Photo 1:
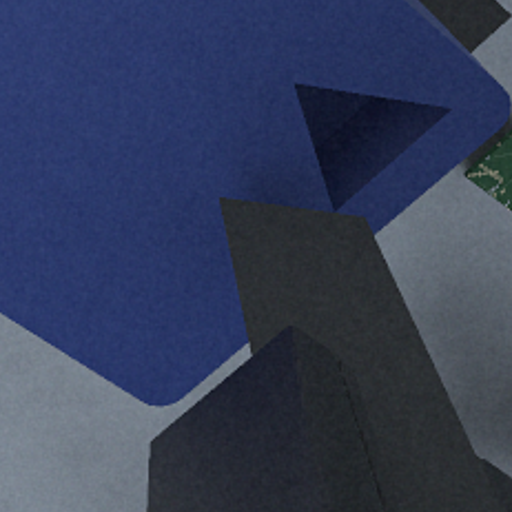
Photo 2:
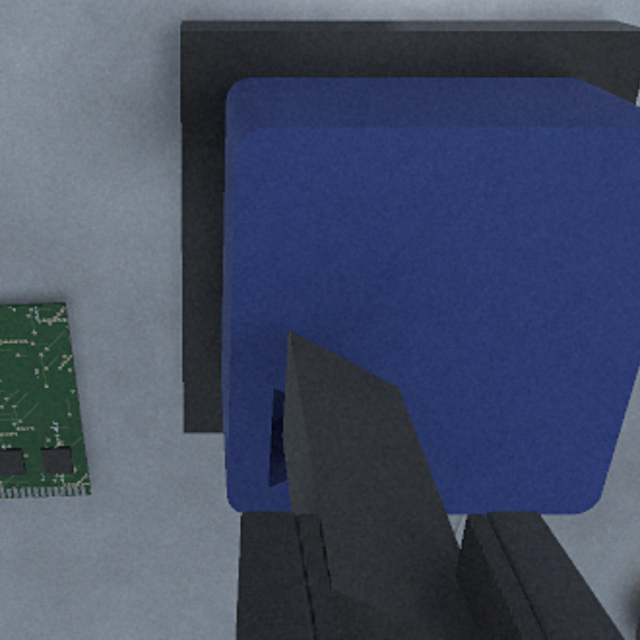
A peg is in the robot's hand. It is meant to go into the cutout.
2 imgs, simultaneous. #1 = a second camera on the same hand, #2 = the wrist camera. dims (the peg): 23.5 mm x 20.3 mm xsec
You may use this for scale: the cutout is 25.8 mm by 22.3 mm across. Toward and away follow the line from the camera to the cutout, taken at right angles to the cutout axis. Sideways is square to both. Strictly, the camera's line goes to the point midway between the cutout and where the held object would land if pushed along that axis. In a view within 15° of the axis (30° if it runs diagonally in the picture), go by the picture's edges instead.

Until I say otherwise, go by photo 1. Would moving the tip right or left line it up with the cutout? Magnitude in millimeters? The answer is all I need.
17.6 mm right
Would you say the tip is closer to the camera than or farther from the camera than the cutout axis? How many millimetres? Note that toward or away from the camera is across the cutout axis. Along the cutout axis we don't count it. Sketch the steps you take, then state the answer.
Photo 1: tip at (281, 241), cutout at (359, 136)
Photo 2: tip at (323, 385), cutout at (307, 439)
Let g be the gap along the axis, d the offset away from photo 1's camera, and s the offset to the right in photo 1
s ≈ -17.6 mm
In photo 1 it looks 9.3 mm out along the axis: 0.58 g + 0.81 d + 0.09 s = 9.3
In photo 2 it looks -8.5 mm out along the axis: 0.69 g - 0.46 d + 0.56 s = -8.5
Solving: g = 7.4 mm, d = 8.1 mm
Final answer: 8.1 mm farther
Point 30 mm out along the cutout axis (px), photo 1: (428, 265)
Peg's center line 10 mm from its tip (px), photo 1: (295, 287)
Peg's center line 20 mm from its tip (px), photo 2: (341, 470)
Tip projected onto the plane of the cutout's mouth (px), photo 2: (316, 360)
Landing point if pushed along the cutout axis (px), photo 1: (272, 212)
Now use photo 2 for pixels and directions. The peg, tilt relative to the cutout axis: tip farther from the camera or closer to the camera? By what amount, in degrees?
1° farther
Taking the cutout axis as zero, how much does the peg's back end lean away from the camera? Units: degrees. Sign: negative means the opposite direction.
-1
